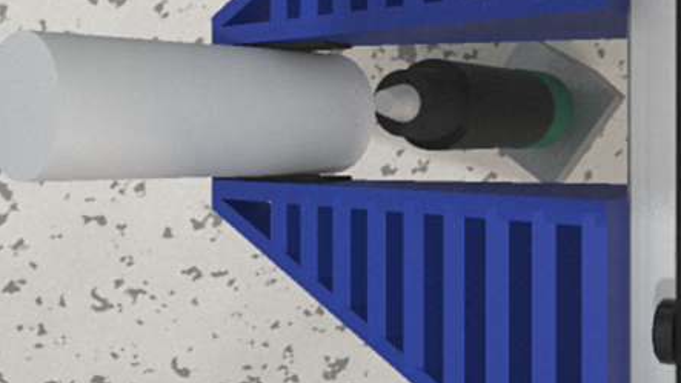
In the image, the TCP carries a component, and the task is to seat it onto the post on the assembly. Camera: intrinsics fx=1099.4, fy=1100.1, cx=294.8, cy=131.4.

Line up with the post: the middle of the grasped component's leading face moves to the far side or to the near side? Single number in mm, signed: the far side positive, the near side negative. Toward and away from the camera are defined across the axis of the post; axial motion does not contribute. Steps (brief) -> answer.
Leading end at x=333, y=113, post at x=383, y=102
Gap along the axis ≈ 11.3 mm
Pushed straight on, it lands at x=377, y=115
Its miss has a component of 5.2 px to the far side
Scale that way ≈ 7.18 px/mm
Offset = 5.2 / 7.18 = 0.7 mm
Final answer: -0.7
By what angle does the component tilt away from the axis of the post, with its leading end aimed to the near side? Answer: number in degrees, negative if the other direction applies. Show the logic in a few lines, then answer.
Leading end at x=333, y=113
30 mm back along its center line: x=114, y=108
If it were straight, that would be at x=174, y=109
The difference has a component of 66.8 px to the far side
At about 8.24 px/mm, that's 66.8 / 8.24 = 8.1 mm
Its rear end leans asin(8.1 / 30) = 16° that way, so its leading end points to the near side
Final answer: 16
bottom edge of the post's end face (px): x=382, y=113
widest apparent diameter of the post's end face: 23 px
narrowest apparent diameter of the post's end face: 21 px
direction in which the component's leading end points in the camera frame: [0.73, 0.01, 0.68]
